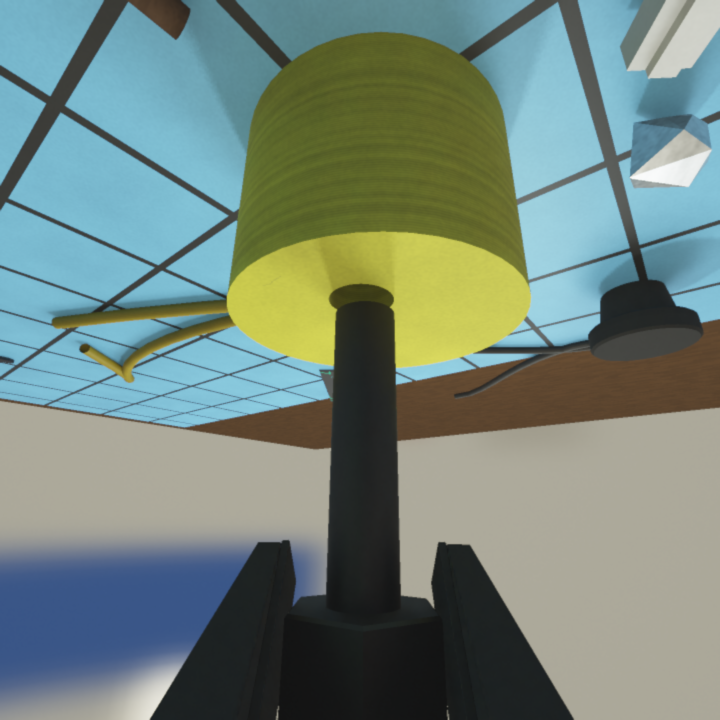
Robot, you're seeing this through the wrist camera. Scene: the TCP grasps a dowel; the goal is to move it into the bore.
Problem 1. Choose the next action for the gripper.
Shift the dowel 0.8 mm to the left. Then guide it straight in.
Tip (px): [365, 315]
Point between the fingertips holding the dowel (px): [363, 561]
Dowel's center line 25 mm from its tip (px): [364, 435]
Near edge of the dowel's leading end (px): [365, 300]
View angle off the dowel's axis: 63°
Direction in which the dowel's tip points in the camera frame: [0.01, -0.94, 0.35]
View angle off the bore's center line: 62°
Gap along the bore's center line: 3.3 mm
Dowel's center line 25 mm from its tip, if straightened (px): [364, 435]
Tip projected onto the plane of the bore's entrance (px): [365, 301]
